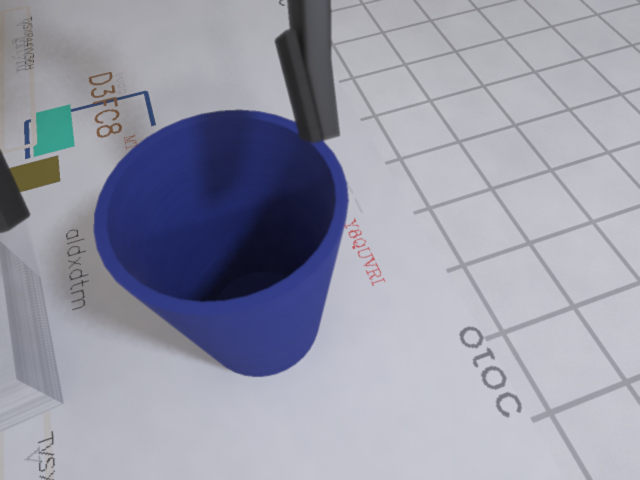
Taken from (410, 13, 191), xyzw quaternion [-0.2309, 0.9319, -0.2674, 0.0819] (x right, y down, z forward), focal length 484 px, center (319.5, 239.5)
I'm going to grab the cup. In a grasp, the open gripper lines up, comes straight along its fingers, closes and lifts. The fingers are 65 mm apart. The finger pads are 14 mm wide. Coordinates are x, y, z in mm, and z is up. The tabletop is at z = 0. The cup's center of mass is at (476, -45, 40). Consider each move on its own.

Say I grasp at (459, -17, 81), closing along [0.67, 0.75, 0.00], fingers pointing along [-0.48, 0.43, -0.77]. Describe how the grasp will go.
A finger hits the cup on the way in.

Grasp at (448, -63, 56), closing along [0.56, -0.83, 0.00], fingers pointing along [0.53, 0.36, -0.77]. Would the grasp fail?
Yes.

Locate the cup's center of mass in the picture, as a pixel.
(247, 274)
